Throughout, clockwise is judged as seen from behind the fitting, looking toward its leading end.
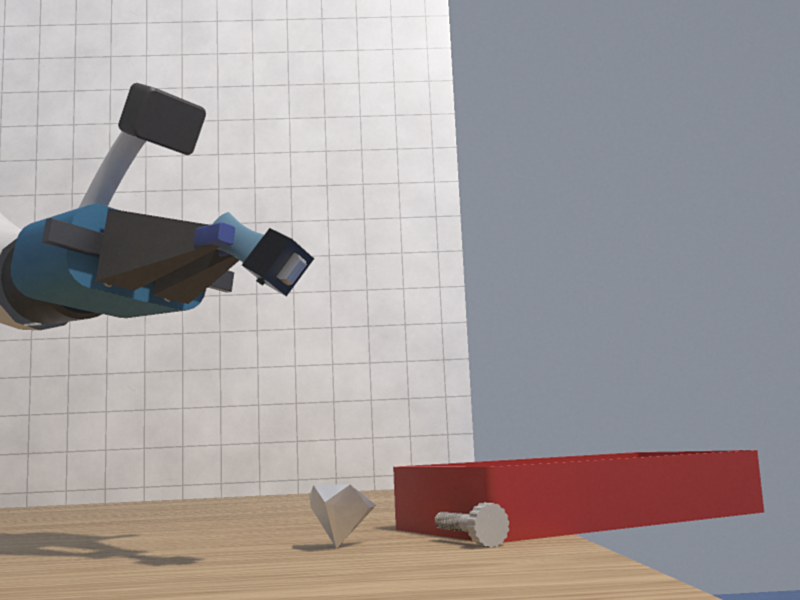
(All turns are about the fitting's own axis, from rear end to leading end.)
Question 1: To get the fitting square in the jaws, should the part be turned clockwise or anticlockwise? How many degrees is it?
18° clockwise
